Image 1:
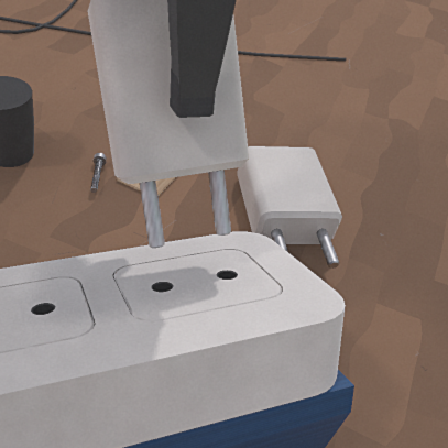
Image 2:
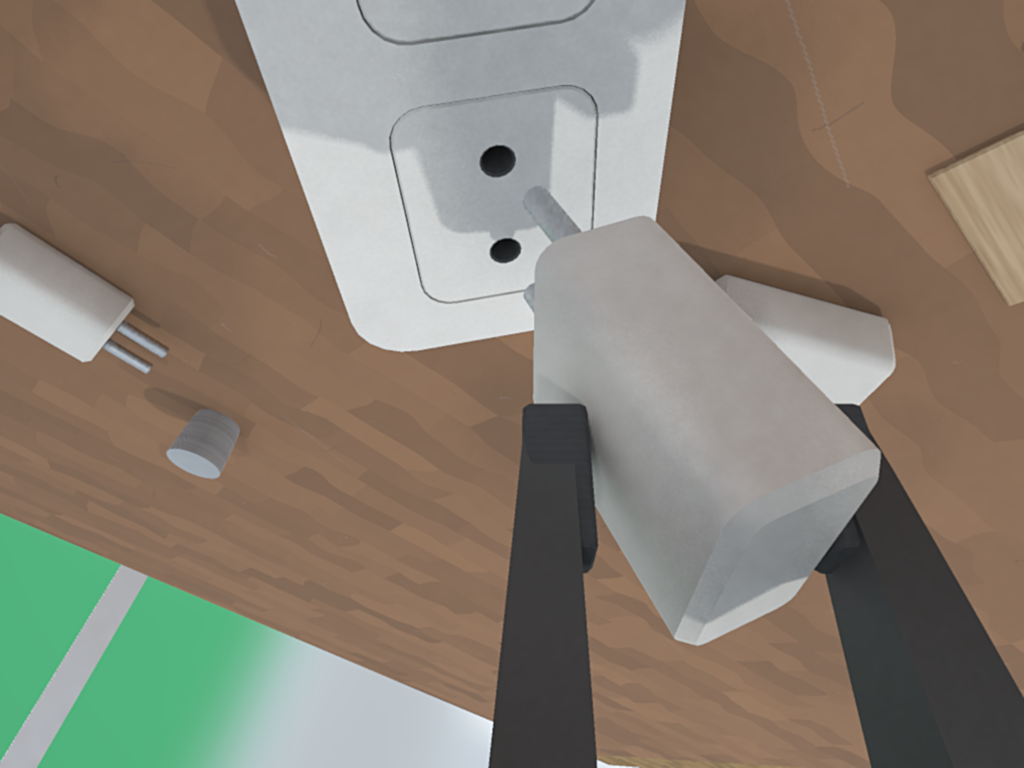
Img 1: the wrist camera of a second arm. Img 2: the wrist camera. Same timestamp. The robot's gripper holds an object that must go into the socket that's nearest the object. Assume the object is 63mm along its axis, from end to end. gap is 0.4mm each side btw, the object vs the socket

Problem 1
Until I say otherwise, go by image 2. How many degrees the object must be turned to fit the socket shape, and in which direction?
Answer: 3° counterclockwise
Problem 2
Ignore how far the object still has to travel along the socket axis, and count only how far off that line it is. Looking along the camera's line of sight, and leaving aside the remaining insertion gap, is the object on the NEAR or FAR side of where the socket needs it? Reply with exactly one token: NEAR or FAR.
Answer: FAR
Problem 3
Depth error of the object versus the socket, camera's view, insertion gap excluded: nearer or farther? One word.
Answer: farther
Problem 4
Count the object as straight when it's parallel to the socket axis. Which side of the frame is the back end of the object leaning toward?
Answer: Right
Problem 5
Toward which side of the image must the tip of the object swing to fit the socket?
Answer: Right
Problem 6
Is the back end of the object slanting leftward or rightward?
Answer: It slants rightward.
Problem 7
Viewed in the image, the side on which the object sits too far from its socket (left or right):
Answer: Right
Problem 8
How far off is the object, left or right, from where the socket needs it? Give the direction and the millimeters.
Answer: 3.4 mm right
